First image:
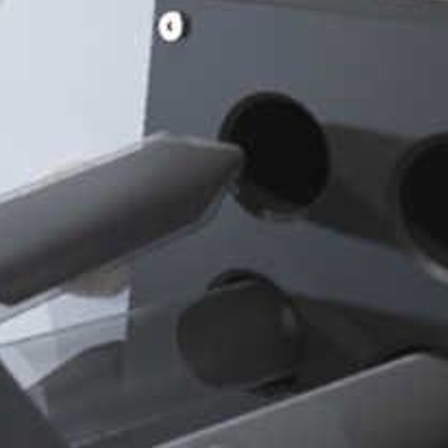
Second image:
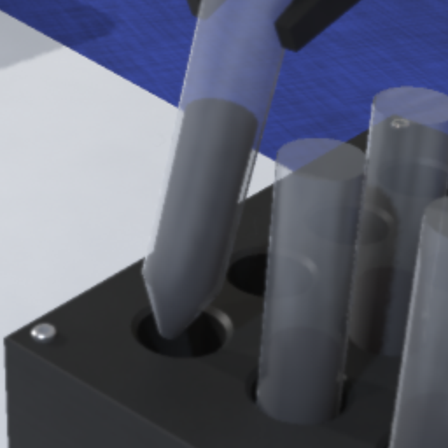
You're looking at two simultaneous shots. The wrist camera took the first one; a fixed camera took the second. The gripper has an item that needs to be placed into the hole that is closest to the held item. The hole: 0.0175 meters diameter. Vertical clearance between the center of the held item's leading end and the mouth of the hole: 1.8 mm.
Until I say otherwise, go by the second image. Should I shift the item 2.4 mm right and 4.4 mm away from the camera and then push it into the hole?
No. Swing the item's rear end 9° left and 4° away from the camera, pivoting on its tip. Then make that move, and guide it straight in.
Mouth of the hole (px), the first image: [270, 157]
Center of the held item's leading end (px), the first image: [234, 157]
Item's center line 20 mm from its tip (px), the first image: [145, 195]
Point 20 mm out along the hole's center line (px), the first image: [177, 172]
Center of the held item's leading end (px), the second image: [169, 332]
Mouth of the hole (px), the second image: [181, 327]
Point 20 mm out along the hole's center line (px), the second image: [185, 239]
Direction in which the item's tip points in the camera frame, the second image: [-0.15, 0.81, 0.57]
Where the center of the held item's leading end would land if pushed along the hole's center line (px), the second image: [168, 340]
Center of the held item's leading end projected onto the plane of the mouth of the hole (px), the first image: [242, 155]
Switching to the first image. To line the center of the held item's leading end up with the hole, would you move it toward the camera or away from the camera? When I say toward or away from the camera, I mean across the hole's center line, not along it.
Toward
